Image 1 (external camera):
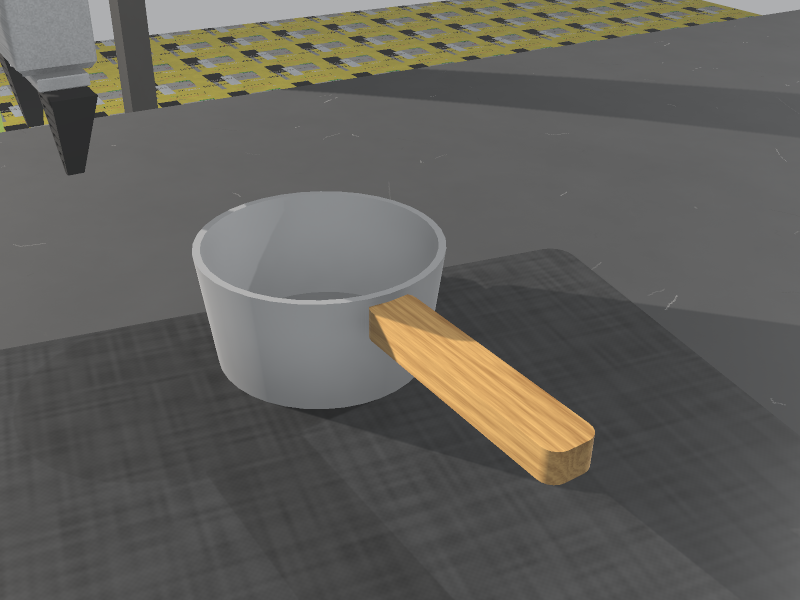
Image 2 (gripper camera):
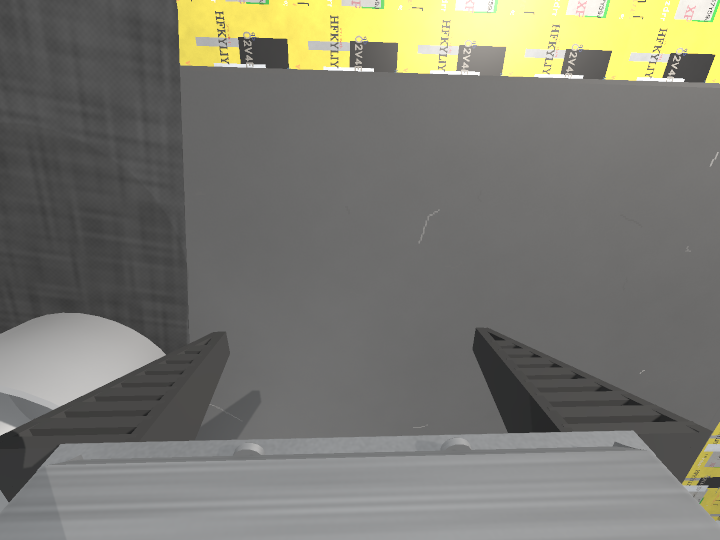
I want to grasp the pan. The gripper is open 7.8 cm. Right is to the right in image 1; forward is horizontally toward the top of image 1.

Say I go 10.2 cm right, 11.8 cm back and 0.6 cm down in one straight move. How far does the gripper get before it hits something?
All the way
